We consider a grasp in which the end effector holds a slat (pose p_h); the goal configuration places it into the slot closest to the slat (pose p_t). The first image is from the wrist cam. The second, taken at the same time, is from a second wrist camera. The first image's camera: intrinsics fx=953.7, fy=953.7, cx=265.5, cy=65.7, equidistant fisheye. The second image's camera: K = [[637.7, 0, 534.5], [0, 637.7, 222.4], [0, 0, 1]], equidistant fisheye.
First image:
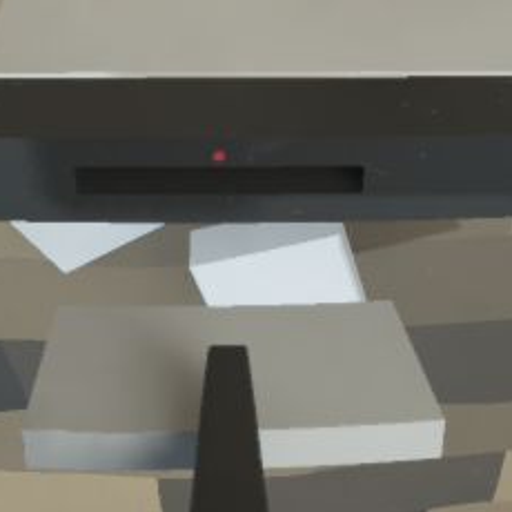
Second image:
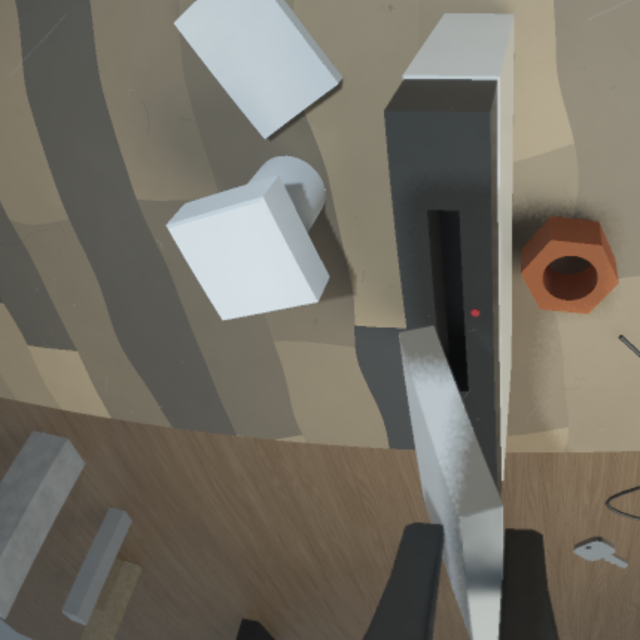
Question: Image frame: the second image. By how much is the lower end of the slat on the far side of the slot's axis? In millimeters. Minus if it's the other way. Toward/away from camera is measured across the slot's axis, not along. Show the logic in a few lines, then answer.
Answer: The second image: leading end at [427, 428], slot at [449, 310]
The first image: leading end at [225, 321], slot at [219, 180]
Let g be the gap along the axis, d the offset away from the second image's camera, and s the offset to the right in the second image
s ≈ 0.2 mm
In the second image it looks 24.5 mm out along the axis: 0.65 g + 0.76 d = 24.5
In the first image it looks 1.3 mm across the axis (right is positive): 0.98 d + 0.18 s = 1.3
Solving: g = 36.2 mm, d = 1.3 mm
Answer: 1.3
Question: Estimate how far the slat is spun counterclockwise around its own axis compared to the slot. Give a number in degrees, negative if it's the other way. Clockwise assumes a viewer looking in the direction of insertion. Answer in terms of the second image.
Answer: -1
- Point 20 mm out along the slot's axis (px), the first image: [218, 252]
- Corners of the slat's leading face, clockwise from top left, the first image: [57, 305], [391, 299], [389, 332], [60, 338]
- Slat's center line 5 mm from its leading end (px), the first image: [226, 335]
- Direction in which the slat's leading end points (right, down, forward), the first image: [-0.07, -0.20, 0.98]
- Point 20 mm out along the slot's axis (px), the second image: [438, 368]
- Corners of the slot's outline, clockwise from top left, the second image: [426, 209], [459, 210], [468, 391], [442, 390]
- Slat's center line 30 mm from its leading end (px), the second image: [471, 554]
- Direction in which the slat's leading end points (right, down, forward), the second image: [-0.35, -0.52, 0.77]
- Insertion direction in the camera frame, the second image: [0.02, -0.52, 0.85]
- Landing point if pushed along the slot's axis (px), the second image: [449, 314]
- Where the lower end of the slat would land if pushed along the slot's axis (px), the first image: [225, 181]
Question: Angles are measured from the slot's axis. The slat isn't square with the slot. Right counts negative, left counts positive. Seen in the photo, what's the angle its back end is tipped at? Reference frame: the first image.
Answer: -2°
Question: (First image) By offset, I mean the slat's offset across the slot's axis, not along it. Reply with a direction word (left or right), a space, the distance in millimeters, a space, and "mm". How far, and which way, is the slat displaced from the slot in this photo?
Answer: right 1.3 mm
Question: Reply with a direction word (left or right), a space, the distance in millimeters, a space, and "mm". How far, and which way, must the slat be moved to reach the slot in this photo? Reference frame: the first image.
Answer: left 1.3 mm
